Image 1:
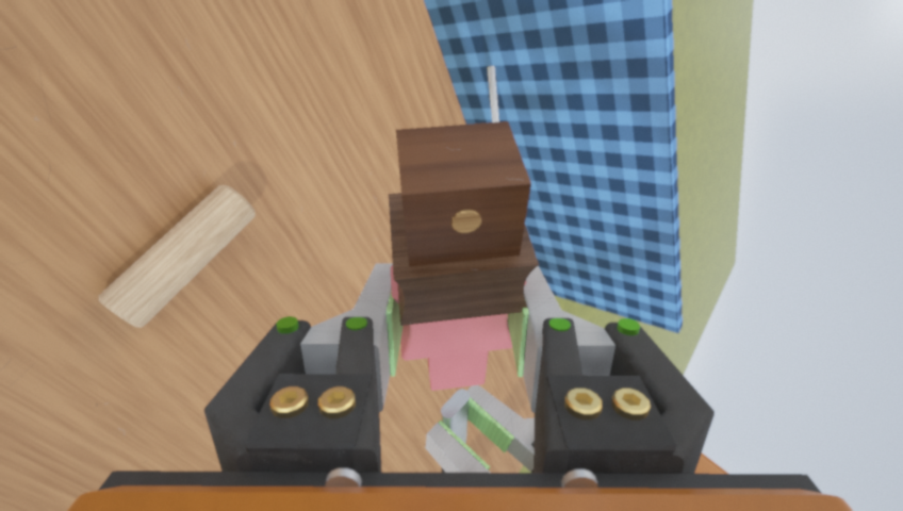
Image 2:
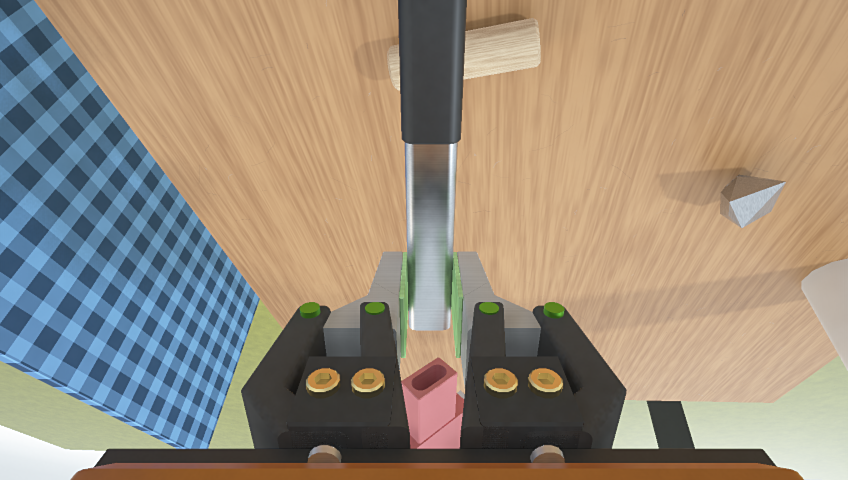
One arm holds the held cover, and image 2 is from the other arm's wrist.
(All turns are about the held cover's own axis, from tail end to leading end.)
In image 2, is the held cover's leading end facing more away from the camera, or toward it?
toward

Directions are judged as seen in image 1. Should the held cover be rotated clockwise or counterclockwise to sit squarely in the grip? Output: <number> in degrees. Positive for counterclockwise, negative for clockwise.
-8

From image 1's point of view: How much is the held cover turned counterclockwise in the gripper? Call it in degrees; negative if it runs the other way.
8
